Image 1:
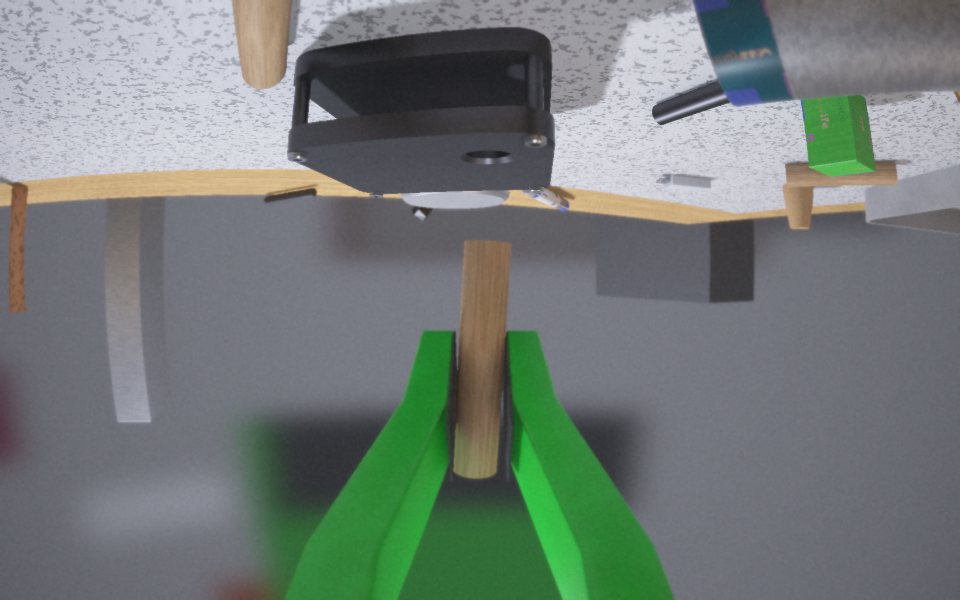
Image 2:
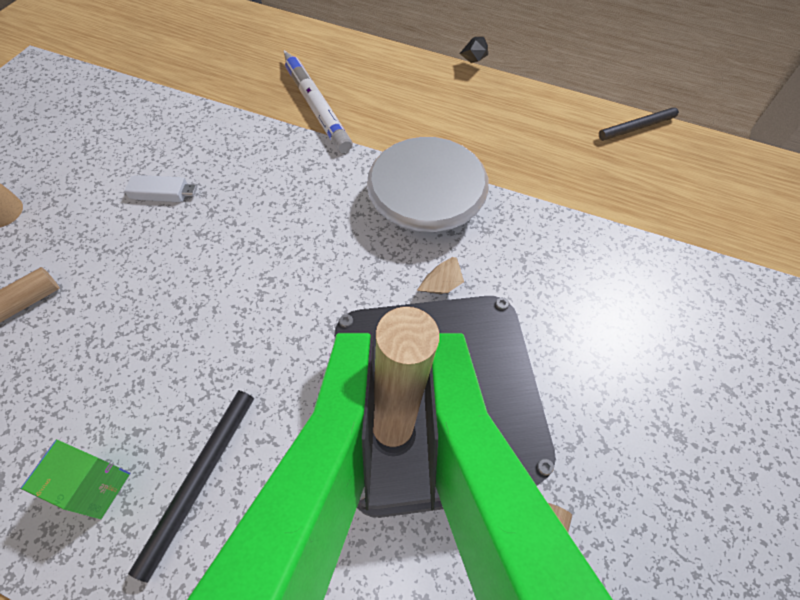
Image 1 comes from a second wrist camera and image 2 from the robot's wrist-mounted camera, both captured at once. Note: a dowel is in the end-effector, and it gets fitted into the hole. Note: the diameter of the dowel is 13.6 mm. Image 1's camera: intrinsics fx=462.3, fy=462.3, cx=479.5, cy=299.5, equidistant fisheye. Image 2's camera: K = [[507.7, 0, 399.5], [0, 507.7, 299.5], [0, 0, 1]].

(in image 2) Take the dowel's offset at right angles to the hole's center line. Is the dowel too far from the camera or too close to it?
Too close to the camera, by 5.0 mm.
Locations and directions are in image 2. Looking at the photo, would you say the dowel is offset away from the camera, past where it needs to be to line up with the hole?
No
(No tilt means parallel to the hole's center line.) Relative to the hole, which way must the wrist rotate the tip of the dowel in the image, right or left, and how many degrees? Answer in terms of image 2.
Right, 3 degrees
